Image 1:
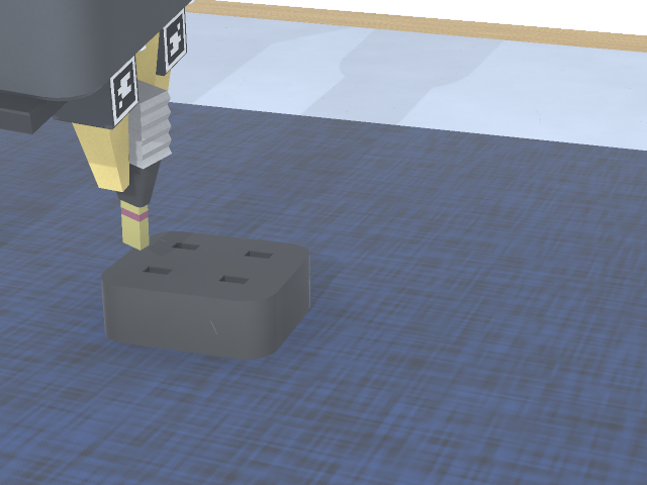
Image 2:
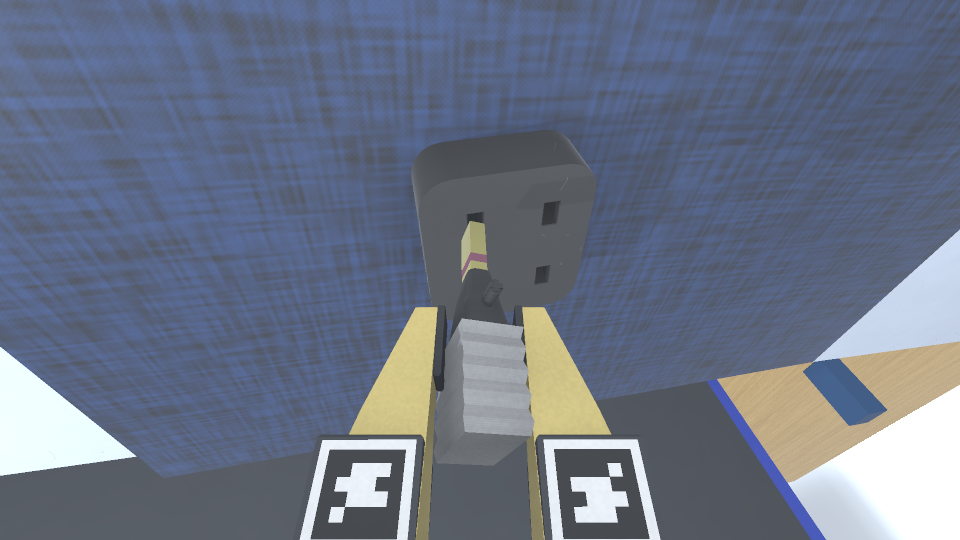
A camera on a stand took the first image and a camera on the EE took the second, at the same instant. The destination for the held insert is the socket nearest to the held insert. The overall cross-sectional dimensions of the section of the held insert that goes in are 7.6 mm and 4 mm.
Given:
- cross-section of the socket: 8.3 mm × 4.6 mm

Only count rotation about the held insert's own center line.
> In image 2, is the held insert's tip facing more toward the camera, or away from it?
Away
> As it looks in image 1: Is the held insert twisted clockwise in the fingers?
Yes
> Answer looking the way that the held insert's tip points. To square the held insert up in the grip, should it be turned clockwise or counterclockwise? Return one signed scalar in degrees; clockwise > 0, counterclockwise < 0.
-18
